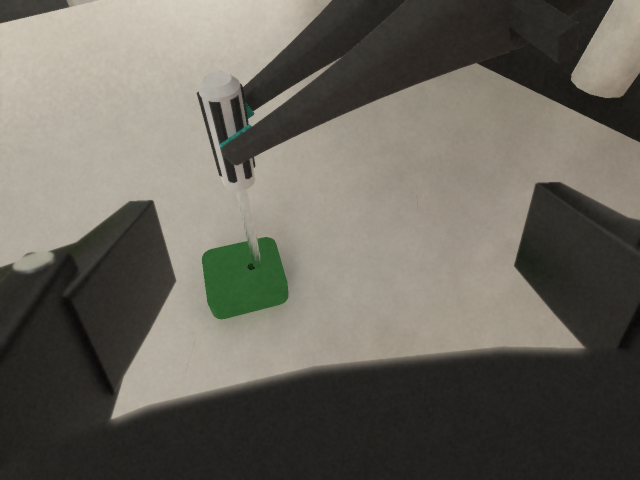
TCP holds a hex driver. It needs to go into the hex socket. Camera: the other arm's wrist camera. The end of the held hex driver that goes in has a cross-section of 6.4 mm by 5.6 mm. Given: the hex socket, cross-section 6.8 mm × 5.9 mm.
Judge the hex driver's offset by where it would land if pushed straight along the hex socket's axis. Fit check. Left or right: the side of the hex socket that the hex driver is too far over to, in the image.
Right
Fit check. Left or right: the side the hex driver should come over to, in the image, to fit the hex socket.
Left
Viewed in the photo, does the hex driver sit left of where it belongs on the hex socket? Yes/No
No
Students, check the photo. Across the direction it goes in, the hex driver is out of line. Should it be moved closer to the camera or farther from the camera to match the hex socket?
Farther
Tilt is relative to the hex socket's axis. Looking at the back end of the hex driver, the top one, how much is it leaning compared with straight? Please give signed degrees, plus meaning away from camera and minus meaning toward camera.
-2°
